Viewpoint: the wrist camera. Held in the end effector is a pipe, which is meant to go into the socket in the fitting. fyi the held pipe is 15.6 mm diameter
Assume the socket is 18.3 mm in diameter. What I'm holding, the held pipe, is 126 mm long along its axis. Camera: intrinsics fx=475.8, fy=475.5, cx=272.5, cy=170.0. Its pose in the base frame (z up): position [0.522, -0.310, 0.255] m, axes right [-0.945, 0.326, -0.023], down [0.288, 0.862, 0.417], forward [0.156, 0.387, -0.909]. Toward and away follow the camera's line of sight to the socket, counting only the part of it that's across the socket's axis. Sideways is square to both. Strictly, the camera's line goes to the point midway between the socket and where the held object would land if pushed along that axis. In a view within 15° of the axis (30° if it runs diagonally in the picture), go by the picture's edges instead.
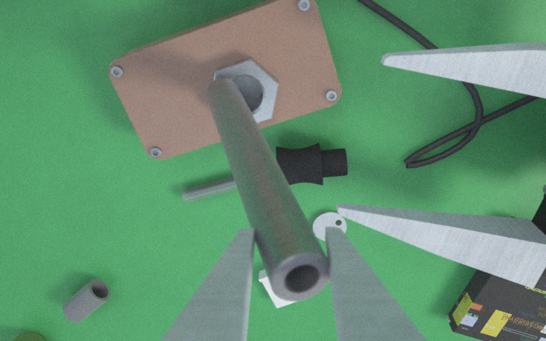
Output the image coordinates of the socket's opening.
(243, 95)

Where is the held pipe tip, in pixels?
(222, 94)

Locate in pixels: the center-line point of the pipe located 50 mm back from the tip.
(243, 141)

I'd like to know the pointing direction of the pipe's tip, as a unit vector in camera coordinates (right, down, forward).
[-0.24, -0.49, 0.84]

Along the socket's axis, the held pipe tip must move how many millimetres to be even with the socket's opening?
7 mm

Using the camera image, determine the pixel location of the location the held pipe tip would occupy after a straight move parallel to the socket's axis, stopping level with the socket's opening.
(224, 90)

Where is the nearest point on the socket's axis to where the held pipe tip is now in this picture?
(242, 99)

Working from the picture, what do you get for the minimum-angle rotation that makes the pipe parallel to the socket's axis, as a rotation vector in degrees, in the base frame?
[10, 13, 0]

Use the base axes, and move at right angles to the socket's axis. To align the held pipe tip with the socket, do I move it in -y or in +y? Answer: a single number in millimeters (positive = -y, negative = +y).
-5

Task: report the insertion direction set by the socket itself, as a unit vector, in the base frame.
[0.00, 0.00, -1.00]

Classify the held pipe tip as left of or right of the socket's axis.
Left

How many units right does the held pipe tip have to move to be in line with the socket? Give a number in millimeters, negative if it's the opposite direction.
10

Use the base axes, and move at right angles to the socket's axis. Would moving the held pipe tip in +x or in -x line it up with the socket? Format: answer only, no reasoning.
-x

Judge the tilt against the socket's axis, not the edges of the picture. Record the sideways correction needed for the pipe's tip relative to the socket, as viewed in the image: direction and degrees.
Right, 16°

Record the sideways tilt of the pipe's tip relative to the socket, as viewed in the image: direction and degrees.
Left, 16°
